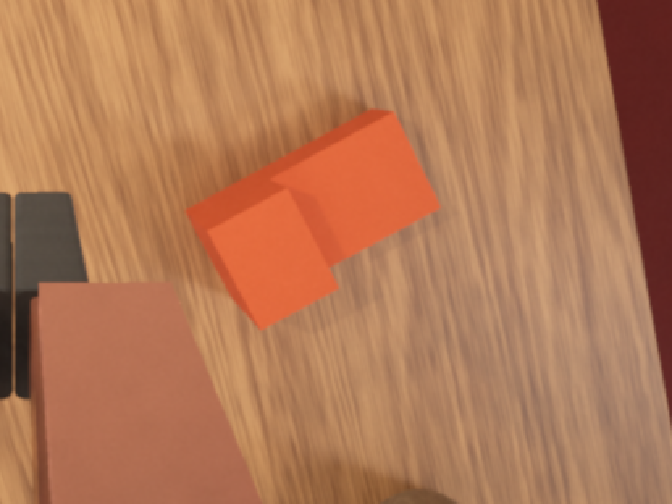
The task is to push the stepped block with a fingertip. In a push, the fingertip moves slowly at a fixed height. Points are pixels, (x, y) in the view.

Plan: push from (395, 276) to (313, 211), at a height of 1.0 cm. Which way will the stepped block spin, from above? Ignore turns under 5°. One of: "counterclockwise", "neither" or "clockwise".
counterclockwise
